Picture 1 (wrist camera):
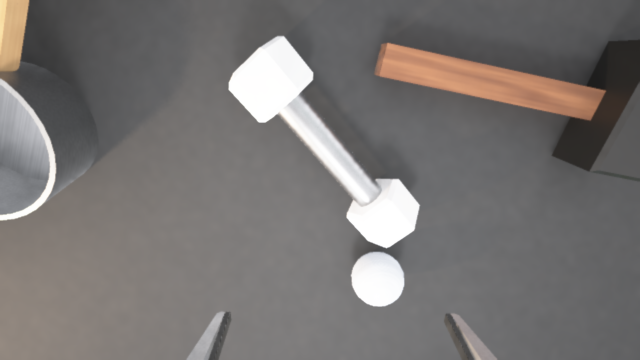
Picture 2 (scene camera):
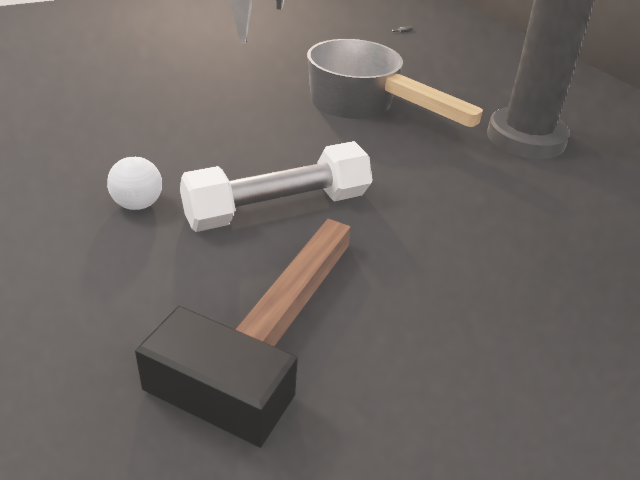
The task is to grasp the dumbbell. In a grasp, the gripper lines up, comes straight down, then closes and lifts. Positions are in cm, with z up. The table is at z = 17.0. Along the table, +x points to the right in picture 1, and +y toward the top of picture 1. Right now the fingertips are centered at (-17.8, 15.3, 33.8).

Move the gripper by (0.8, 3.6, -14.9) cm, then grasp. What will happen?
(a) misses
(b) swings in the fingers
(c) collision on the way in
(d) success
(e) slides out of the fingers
b

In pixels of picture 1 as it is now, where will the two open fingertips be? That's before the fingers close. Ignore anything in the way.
(286, 126) and (387, 128)

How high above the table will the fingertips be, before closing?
1.9 cm
